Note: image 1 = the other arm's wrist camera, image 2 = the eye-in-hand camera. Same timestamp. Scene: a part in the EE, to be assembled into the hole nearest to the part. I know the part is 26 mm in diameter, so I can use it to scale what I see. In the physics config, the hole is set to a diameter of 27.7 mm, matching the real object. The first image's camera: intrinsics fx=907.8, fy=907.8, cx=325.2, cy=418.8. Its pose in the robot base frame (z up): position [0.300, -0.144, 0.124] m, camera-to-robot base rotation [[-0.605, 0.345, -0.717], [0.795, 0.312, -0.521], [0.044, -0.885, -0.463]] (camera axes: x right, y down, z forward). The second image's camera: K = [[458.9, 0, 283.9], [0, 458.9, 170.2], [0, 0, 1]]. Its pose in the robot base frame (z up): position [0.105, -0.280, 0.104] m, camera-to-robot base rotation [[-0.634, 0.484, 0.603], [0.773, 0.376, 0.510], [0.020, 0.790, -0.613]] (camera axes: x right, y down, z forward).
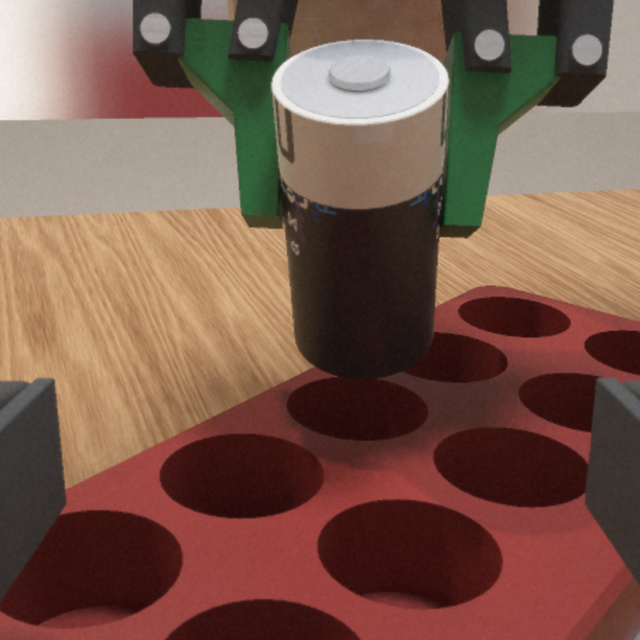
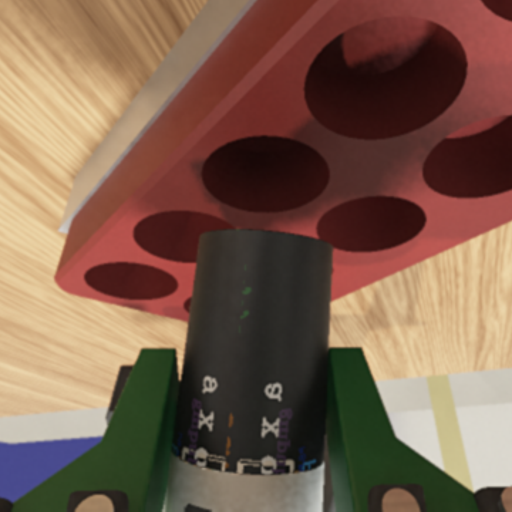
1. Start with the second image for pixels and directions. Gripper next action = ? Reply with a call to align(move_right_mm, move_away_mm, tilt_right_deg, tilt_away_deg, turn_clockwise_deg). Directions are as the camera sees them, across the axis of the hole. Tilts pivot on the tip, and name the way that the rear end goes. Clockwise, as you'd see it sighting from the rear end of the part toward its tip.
align(-0.2, 0.1, 5, -19, 0)
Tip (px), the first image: (363, 332)
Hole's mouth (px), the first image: (357, 406)
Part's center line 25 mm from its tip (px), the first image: (361, 220)
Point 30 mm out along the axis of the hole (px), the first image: (367, 257)
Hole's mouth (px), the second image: (266, 178)
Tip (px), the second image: (266, 241)
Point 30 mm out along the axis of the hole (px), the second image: (265, 314)
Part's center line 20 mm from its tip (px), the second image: (257, 351)
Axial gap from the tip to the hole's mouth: 15.5 mm
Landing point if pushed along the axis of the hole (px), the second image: (267, 178)
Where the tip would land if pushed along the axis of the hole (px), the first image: (358, 406)
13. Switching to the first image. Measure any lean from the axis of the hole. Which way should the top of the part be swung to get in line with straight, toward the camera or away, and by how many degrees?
Away from the camera, 20°
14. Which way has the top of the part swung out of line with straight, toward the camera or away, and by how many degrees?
Toward the camera, 20°
